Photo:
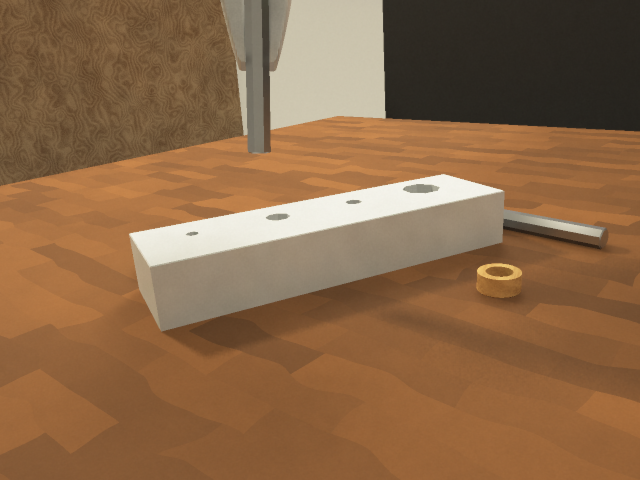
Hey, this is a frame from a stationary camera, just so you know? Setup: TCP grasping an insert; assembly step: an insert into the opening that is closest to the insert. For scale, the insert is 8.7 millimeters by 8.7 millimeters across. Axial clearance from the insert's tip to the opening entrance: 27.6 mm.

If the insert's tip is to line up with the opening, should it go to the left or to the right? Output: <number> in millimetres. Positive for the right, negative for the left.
4.9
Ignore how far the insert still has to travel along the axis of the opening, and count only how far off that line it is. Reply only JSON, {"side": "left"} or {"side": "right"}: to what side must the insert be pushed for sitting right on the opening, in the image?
{"side": "right"}
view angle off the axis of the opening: 73 degrees
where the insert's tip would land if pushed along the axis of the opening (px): [266, 221]
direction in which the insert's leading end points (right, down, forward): [-0.01, 0.97, 0.25]
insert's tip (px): [259, 152]
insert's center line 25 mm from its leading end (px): [258, 85]
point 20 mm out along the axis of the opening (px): [273, 168]
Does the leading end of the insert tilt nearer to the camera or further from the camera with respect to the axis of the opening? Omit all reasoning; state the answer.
nearer
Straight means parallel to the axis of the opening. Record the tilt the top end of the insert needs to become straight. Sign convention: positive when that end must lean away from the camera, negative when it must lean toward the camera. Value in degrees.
-4°
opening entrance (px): [277, 216]
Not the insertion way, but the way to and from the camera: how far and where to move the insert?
4.7 mm farther from the camera
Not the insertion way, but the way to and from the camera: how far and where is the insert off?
4.7 mm too close to the camera
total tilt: 6 degrees
